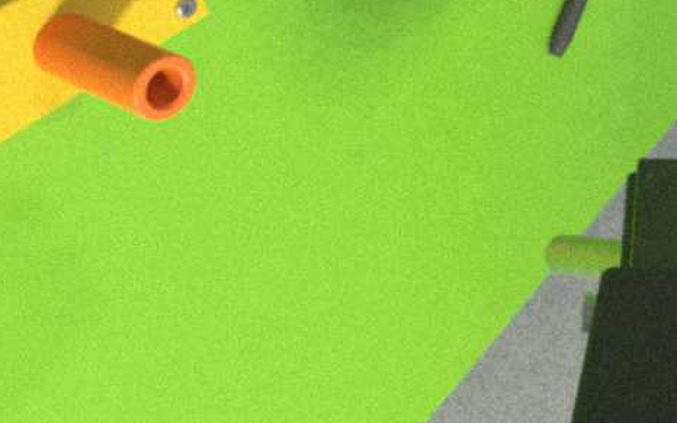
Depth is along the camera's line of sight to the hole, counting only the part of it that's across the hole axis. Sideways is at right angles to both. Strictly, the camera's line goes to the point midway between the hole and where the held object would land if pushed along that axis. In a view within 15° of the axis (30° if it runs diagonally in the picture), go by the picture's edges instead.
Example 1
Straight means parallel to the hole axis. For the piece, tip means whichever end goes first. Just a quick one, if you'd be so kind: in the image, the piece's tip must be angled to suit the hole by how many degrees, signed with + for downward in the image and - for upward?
-10.8°
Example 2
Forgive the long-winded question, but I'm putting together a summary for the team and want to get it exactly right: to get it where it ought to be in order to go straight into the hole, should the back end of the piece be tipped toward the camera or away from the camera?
Away
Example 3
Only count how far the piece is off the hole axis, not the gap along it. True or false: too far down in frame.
False
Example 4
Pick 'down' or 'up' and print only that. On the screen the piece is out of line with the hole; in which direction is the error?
up
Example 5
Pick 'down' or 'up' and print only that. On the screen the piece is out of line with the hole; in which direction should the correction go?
down
